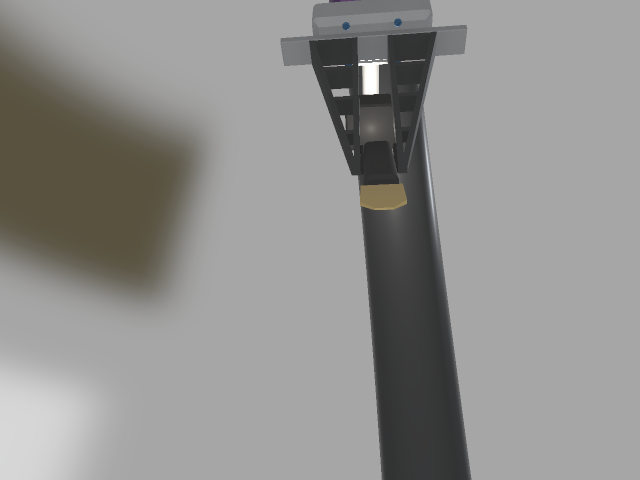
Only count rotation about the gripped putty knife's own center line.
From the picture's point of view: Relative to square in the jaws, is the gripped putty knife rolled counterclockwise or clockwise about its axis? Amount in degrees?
0°
